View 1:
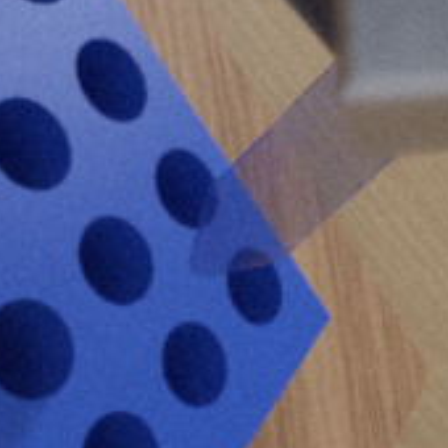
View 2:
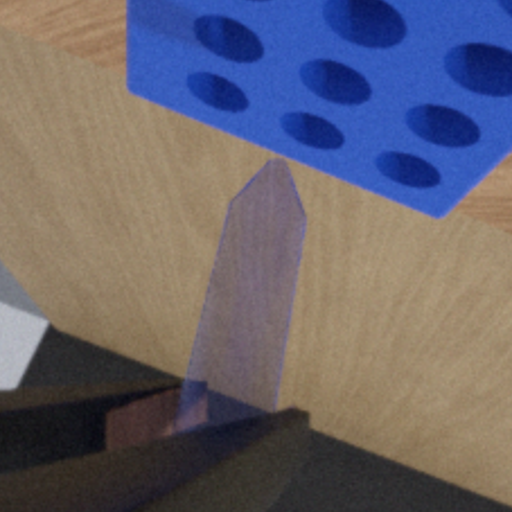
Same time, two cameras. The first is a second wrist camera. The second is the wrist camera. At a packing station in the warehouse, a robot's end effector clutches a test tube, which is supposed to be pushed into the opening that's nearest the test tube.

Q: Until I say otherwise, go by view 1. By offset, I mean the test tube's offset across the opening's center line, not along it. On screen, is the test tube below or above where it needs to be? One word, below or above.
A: below

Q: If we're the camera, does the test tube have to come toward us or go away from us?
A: away from us

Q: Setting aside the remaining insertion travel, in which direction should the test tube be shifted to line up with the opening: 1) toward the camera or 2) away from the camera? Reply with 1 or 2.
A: 2

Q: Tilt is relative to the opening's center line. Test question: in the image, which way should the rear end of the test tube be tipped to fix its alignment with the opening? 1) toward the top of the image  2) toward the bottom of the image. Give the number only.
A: 2
